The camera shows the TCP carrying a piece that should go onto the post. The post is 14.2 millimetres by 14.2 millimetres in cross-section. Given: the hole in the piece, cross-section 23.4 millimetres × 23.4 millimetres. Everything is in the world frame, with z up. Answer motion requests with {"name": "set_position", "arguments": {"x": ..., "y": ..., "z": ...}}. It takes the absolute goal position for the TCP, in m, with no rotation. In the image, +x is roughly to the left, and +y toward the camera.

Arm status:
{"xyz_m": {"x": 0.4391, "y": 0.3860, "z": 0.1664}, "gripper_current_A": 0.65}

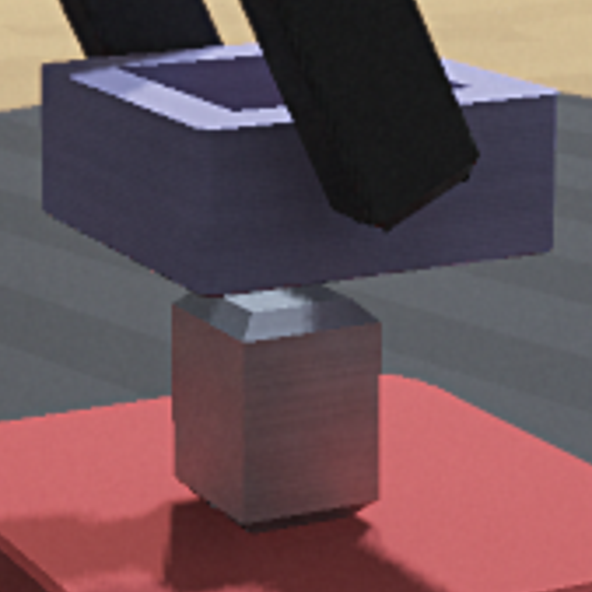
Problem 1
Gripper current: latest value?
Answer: 0.65 A
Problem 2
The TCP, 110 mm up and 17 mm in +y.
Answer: {"name": "set_position", "arguments": {"x": 0.4391, "y": 0.4030, "z": 0.2764}}
